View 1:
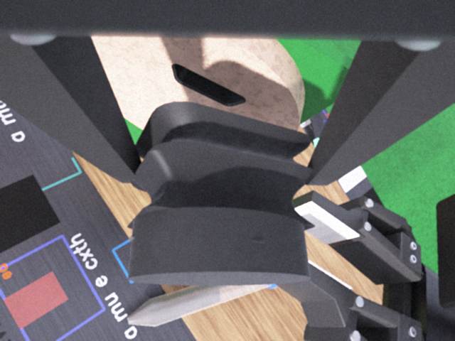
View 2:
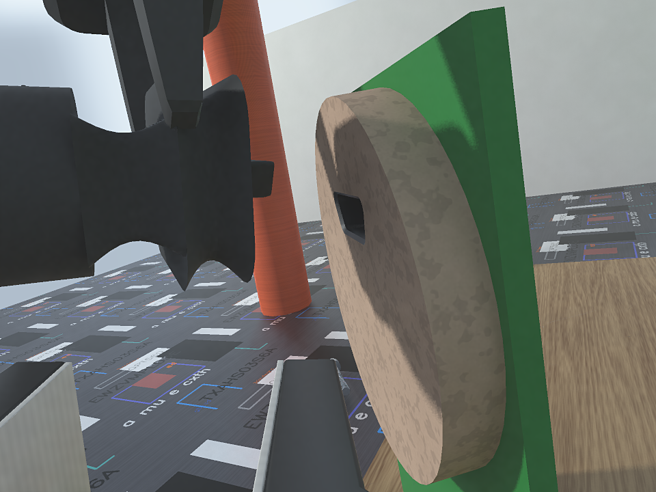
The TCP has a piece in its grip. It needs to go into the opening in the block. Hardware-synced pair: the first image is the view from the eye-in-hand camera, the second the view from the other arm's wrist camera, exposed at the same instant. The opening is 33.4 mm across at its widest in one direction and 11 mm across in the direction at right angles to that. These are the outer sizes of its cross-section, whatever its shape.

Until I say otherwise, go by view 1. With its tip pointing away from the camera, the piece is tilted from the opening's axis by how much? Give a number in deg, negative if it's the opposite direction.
6
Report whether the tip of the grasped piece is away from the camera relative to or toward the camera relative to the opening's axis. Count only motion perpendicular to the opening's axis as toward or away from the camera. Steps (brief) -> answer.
View 1: tip at x=221, y=126, opening at x=207, y=88
View 2: tip at x=255, y=176, opening at x=349, y=216
Let g be the gap along the axis, d the offset away from view 1's camera, and s the offset to the right in view 1
s ≈ 10.4 mm
In view 1 it looks 11.1 mm out along the axis: 0.83 g + 0.56 d - 0.02 s = 11.1
In view 2 it looks -14.8 mm across the axis (down is positive): 1.0 d - 0.05 s = -14.8
Solving: g = 23.3 mm, d = -14.3 mm
Final answer: Toward
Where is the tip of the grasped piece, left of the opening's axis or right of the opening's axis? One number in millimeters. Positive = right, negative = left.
10.4
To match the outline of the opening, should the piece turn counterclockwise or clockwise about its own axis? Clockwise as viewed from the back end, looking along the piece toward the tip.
Counterclockwise
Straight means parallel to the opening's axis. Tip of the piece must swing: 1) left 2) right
2
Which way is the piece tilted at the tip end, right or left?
Left
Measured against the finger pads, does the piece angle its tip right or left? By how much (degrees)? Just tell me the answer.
Left, 2°
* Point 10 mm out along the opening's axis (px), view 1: x=200, y=106
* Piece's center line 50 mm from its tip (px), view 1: x=225, y=262
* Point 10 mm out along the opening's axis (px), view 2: x=314, y=224
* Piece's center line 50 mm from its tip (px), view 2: x=22, y=186
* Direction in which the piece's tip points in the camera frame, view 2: [0.90, -0.10, 0.42]
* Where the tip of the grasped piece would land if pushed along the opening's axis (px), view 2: x=344, y=158
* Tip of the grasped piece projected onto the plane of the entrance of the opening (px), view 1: x=237, y=77
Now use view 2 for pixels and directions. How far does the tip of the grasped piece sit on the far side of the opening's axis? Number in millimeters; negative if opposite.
-8.9
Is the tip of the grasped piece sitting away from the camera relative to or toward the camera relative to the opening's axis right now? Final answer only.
Toward
